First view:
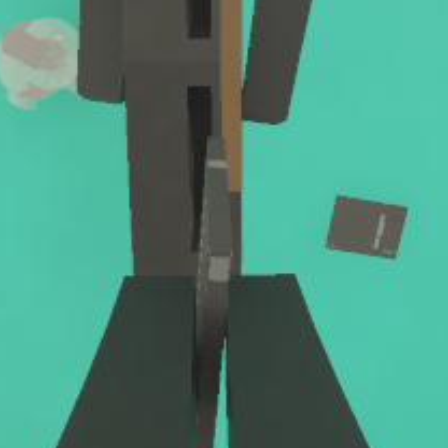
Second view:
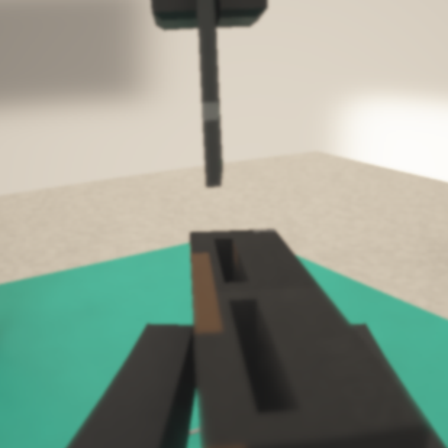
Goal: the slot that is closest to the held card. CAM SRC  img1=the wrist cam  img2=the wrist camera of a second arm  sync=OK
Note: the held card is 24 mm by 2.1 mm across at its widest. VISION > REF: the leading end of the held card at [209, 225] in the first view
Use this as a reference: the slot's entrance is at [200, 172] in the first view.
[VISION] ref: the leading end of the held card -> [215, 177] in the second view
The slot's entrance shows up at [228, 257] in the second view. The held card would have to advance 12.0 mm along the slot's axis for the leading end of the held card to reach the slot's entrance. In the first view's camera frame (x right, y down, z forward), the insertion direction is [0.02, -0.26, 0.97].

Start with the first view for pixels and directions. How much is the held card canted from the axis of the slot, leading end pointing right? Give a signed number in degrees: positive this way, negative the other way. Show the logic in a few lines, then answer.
Leading end at [209, 225]
30 mm back along its center line: [210, 352]
If it were straight, that would be at [200, 351]
The difference has a component of 10.0 px right
At about 10.6 px/mm, that's 10.0 / 10.6 = 0.9 mm
Its back end leans asin(0.9 / 30) = 2° that way, so its leading end points left
Answer: -2
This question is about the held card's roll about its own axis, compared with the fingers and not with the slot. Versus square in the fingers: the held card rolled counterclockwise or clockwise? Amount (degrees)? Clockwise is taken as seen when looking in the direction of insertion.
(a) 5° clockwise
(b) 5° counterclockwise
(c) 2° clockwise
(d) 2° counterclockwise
a
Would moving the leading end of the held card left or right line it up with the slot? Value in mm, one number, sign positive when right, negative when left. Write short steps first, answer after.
Leading end at [209, 225], slot at [200, 172]
Gap along the axis ≈ 12.0 mm
Pushed straight in, it lands at [211, 191]
Its miss has a component of 12.6 px right
Scale that way ≈ 7.01 px/mm
Offset = 12.6 / 7.01 = 1.8 mm
Answer: -1.8
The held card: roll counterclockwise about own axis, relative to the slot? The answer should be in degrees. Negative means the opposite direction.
-5
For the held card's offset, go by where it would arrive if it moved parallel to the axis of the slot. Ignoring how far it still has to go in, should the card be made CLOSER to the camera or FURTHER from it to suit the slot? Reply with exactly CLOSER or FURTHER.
CLOSER
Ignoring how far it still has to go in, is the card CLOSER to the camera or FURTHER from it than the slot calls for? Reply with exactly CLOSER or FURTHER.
FURTHER
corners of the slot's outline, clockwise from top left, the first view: [187, 85], [211, 85], [212, 252], [190, 252]
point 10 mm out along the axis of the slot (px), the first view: [197, 198]
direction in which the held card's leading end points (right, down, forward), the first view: [-0.01, -0.26, 0.96]
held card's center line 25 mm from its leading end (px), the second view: [208, 15]
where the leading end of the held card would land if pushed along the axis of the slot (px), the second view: [217, 252]
